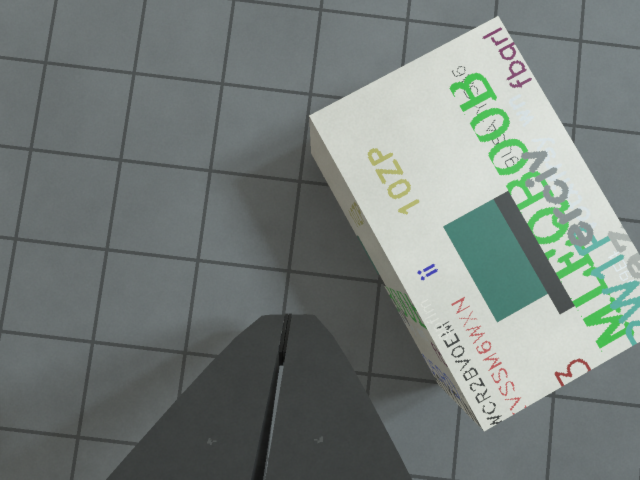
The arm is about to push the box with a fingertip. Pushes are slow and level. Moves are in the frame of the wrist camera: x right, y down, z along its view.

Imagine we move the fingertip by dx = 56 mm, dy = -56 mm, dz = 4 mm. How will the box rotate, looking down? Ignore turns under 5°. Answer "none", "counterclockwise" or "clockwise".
clockwise

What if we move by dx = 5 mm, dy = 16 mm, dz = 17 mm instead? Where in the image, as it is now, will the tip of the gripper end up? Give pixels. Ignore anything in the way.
(305, 350)
